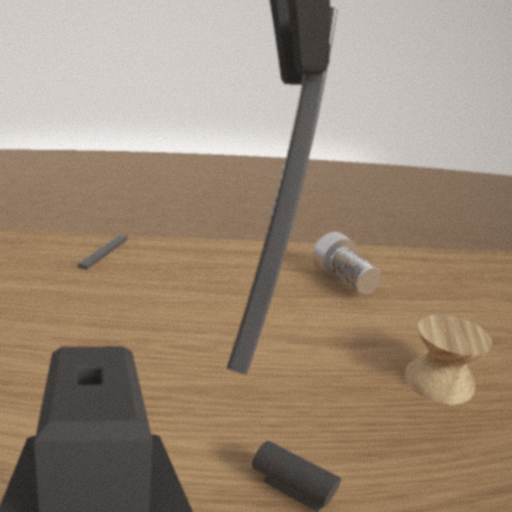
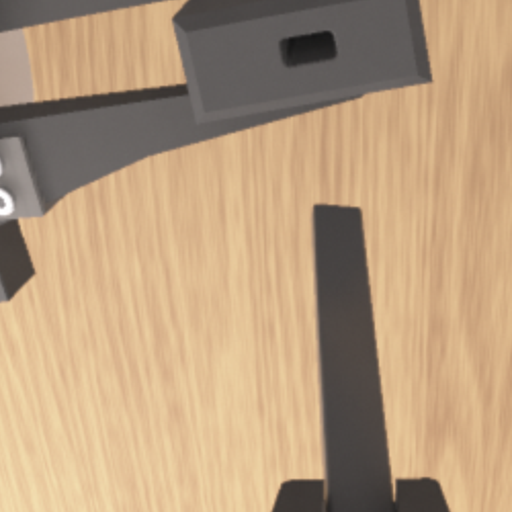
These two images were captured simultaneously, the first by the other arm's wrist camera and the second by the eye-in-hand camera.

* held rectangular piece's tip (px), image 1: (237, 366)
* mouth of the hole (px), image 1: (89, 375)
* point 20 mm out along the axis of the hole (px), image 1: (87, 268)
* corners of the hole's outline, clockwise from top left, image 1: (77, 366), (101, 366), (102, 384), (76, 384)
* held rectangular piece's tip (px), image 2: (336, 214)
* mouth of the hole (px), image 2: (308, 48)
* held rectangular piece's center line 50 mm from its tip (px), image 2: (356, 472)
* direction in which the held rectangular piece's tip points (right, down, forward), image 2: [-0.07, -0.55, 0.83]
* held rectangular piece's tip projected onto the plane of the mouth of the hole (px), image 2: (336, 212)
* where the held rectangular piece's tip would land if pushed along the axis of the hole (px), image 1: (237, 370)

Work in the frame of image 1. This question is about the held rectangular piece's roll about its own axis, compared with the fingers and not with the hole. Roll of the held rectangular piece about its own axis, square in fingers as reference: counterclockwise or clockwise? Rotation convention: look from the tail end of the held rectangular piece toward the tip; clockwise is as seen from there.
clockwise

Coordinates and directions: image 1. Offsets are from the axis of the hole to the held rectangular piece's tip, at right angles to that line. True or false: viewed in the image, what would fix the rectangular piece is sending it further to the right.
False

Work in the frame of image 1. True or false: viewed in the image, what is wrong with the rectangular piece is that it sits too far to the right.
True

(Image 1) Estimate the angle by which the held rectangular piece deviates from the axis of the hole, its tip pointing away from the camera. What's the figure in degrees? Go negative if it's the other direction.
-3

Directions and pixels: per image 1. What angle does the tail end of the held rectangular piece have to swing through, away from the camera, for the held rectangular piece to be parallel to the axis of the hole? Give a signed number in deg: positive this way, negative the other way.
-3

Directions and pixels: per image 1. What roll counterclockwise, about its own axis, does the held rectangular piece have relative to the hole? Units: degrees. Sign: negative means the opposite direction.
-19

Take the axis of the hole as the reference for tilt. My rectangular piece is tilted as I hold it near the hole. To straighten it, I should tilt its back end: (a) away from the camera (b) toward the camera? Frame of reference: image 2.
b

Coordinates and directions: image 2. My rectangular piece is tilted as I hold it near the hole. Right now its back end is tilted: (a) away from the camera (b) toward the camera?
a
